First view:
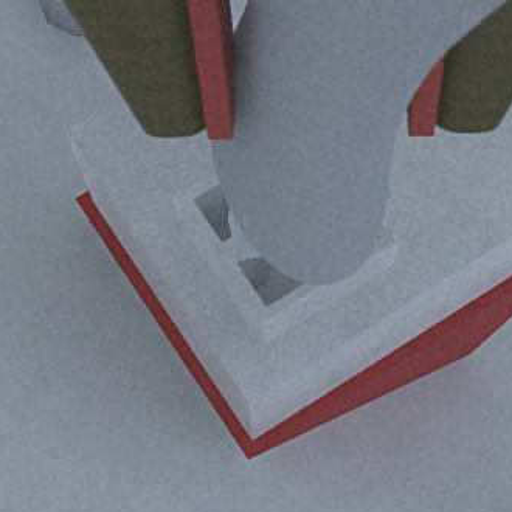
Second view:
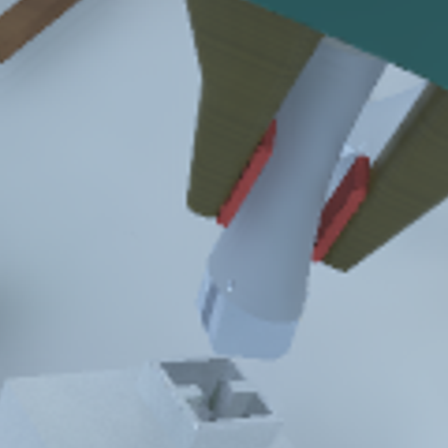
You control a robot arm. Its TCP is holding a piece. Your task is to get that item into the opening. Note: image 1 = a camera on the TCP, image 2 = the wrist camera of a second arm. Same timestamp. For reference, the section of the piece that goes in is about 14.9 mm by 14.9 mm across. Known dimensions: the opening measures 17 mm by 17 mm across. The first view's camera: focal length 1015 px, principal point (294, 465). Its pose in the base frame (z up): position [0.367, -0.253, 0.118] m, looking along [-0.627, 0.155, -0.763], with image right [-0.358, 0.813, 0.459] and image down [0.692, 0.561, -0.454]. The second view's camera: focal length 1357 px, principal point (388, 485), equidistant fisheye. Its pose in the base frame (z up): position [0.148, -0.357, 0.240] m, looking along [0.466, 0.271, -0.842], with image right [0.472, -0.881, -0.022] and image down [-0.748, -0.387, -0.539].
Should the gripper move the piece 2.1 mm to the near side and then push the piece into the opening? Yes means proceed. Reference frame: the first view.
No. That move goes the wrong way. Tilt the piece's rear end 6 deg left and 5 deg to the far side, pivoting on its tip. Turn it 20 deg counterclockwise, as seen from its rear end. Shift the piece 2.1 mm to the far side. Then push it straight in.
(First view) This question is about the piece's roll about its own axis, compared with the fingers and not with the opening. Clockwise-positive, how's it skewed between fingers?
-13°
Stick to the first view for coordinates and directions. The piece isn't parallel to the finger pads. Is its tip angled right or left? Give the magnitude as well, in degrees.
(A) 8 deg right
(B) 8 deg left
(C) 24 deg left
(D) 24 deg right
B
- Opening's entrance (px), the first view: (286, 218)
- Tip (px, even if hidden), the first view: (285, 195)
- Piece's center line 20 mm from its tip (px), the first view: (307, 116)
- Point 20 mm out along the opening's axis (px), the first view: (287, 135)
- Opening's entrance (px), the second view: (215, 388)
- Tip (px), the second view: (237, 340)
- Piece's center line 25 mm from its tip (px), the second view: (274, 223)
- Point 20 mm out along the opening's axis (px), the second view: (254, 306)
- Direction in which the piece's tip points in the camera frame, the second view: [-0.32, 0.79, 0.52]
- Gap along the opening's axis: 10.5 mm
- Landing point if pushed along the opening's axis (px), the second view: (217, 382)
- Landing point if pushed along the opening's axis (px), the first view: (284, 234)
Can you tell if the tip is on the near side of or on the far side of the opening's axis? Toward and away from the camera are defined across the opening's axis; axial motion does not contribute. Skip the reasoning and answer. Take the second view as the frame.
Far side
